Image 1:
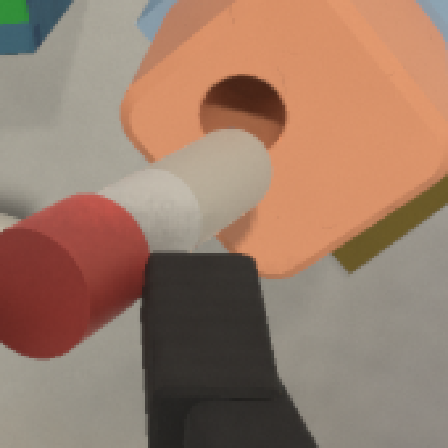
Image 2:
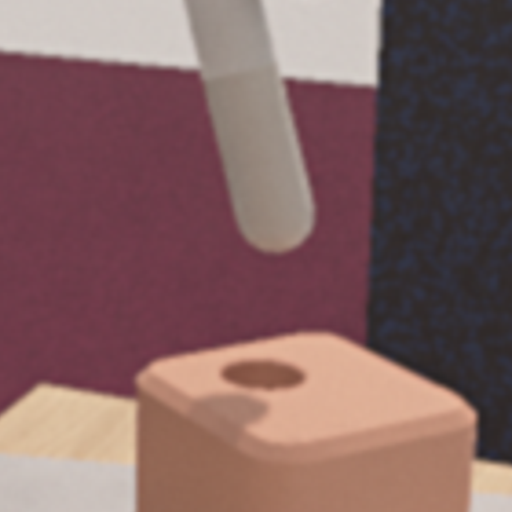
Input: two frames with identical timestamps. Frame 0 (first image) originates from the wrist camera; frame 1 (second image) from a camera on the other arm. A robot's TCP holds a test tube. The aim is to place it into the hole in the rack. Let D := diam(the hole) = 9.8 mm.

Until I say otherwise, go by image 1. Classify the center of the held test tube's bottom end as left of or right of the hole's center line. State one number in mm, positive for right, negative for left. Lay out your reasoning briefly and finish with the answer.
Leading end at [245, 162], hole at [242, 117]
Gap along the axis ≈ 14.8 mm
Pushed straight in, it lands at [258, 109]
Its miss has a component of 13.9 px right
Scale that way ≈ 8.84 px/mm
Offset = 13.9 / 8.84 = 1.6 mm
Answer: 1.6
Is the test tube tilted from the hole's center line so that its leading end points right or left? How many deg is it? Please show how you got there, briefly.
Leading end at [245, 162]
30 mm back along its center line: [110, 245]
If it were straight, that would be at [207, 307]
The difference has a component of 110.1 px left
At about 11.98 px/mm, that's 110.1 / 11.98 = 9.2 mm
Its rear end leans asin(9.2 / 30) = 18° that way, so its leading end points right
Answer: right, 18°
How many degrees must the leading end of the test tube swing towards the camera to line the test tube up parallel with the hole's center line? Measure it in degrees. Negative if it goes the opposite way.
5
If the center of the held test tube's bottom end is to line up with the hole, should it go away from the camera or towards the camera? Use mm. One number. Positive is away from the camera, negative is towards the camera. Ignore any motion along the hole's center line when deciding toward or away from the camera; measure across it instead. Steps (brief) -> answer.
Image 1: leading end at [245, 162], hole at [242, 117]
Image 2: leading end at [283, 249], hole at [262, 373]
Let g be the gap along the axis, d the offset away from image 1's camera, and s the offset to the right in image 1
s ≈ 1.6 mm
In image 1 it looks 4.2 mm out along the axis: 0.38 g + 0.92 d - 0.01 s = 4.2
In image 2 it looks 14.2 mm out along the axis: 0.94 g - 0.33 d - 0.11 s = 14.2
Solving: g = 14.8 mm, d = -1.5 mm
Answer: 1.5
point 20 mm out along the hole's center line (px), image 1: [220, 192]
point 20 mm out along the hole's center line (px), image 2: [268, 207]
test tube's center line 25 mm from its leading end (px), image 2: [232, 37]
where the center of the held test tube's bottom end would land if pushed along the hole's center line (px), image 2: [279, 372]
